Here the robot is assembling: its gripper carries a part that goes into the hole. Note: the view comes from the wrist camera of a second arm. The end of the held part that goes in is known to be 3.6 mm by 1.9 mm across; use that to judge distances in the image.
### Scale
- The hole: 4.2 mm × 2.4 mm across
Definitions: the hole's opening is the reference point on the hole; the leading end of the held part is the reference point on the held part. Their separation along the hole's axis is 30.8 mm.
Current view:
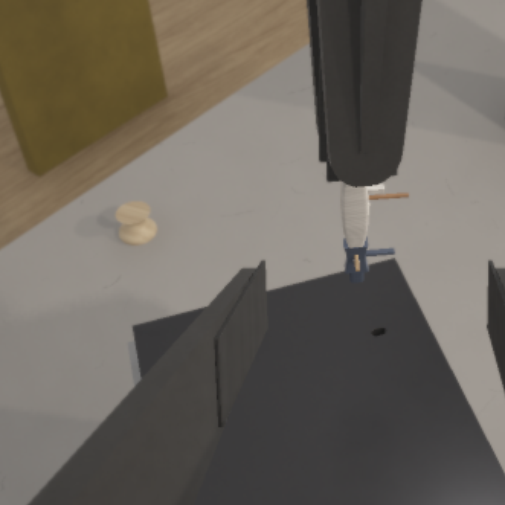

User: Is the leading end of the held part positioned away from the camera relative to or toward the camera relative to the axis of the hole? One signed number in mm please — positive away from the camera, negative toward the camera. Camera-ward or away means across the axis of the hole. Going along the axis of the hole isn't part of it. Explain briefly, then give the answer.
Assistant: Tip at [356, 279], hole at [378, 331]
Gap along the axis ≈ 30.8 mm
Pushed straight in, it lands at [358, 356]
Its miss has a component of 24.3 px toward the camera
Scale that way ≈ 2.88 px/mm
Offset = 24.3 / 2.88 = 8.4 mm
Final answer: -8.4

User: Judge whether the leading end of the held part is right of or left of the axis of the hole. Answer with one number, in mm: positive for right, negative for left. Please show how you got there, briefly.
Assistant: Tip at [356, 279], hole at [378, 331]
Gap along the axis ≈ 30.8 mm
Pushed straight in, it lands at [358, 356]
Its miss has a component of 20.4 px left
Scale that way ≈ 3.6 px/mm
Offset = 20.4 / 3.6 = 5.7 mm
Final answer: -5.7

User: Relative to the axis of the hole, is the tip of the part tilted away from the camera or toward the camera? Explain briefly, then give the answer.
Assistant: If it were straight, the part would be seen about 43° from end-on
It's seen about 35° from end-on
Its tail end leans 43 - 35 = 8° toward the camera, so its tip points away from the camera
Final answer: Away

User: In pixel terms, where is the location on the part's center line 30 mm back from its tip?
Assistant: [354, 201]

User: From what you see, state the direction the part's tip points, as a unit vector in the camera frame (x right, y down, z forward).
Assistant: [-0.02, 0.66, 0.75]

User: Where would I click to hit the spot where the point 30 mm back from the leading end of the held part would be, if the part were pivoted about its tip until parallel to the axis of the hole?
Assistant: [354, 189]
